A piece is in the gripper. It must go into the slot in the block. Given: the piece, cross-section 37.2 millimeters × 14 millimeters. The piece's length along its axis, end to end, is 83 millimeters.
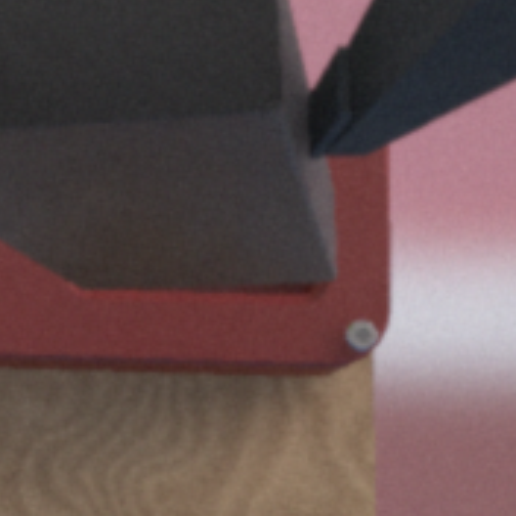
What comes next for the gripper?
Swing the piece's back end 12° right, pivoting on its tip. Move the piece 7.0 mm toward the top of the picture. Then slide it straight in.

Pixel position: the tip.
x=203, y=238

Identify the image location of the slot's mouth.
x=197, y=238

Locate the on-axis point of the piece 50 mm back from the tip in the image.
x=132, y=149

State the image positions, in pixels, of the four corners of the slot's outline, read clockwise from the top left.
x=79, y=183, x=318, y=189, x=319, y=294, x=75, y=287

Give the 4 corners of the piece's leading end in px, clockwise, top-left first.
x=78, y=197, x=333, y=184, x=337, y=281, x=78, y=290

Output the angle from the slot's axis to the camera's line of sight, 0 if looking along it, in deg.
11°

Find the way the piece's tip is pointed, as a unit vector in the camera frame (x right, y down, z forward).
[0.23, 0.19, 0.95]

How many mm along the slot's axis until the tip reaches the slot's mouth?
Can't tell exactly from nearly end-on: probably 33 to 55 mm. A side view would settle it.

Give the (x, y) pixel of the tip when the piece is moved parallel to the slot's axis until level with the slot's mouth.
x=192, y=278
